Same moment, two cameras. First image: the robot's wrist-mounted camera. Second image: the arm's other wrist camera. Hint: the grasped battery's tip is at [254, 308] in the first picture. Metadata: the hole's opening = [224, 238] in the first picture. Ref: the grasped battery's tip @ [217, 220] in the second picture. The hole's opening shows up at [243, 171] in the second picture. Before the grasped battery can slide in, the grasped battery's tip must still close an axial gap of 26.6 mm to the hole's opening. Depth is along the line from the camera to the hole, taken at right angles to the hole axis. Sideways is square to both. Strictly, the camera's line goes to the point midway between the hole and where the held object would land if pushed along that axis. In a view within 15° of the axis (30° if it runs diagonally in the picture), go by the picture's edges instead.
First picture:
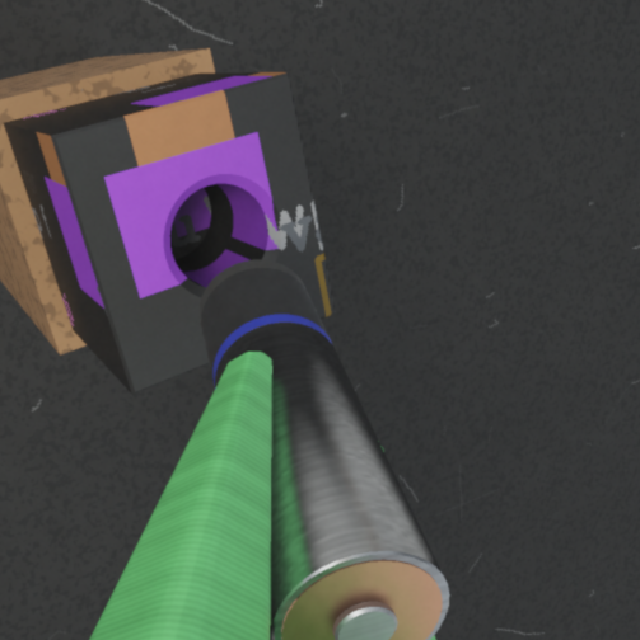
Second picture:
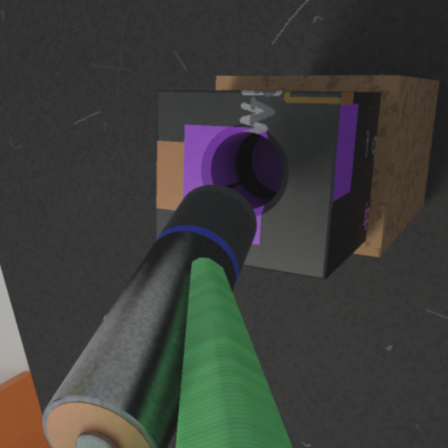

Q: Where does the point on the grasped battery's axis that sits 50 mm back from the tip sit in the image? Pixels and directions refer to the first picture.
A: [327, 517]

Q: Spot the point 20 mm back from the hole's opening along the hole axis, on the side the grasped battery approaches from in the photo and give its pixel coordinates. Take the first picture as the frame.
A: [270, 257]

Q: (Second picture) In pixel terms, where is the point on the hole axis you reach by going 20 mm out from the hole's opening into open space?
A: [210, 181]

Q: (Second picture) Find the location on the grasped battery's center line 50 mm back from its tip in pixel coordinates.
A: [137, 372]

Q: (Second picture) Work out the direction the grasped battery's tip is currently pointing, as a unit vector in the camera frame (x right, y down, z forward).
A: [0.34, -0.51, 0.78]

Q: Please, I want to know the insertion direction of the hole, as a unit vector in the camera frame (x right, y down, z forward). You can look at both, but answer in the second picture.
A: [0.52, -0.21, 0.83]

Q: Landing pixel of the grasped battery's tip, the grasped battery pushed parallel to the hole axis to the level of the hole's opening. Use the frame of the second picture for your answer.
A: [260, 202]

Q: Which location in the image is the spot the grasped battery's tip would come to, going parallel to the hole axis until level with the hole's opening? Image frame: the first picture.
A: [195, 276]

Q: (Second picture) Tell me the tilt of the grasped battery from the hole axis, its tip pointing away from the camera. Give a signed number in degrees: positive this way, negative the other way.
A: +2

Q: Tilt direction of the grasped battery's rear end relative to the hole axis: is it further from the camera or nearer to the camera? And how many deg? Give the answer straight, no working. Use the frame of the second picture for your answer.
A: Nearer, 2 deg

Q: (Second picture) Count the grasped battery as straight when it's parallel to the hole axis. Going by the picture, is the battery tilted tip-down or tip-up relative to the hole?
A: tip-up

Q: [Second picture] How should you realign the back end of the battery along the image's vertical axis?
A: Tilt it up

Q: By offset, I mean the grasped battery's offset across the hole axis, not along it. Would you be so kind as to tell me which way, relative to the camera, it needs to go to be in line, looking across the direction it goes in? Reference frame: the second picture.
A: Away from the camera

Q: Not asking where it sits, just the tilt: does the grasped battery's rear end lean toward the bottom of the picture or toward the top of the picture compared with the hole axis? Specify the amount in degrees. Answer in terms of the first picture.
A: Down, 19 deg

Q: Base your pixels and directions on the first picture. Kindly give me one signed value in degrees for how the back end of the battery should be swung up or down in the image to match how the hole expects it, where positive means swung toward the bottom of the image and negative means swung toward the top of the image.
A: -19°
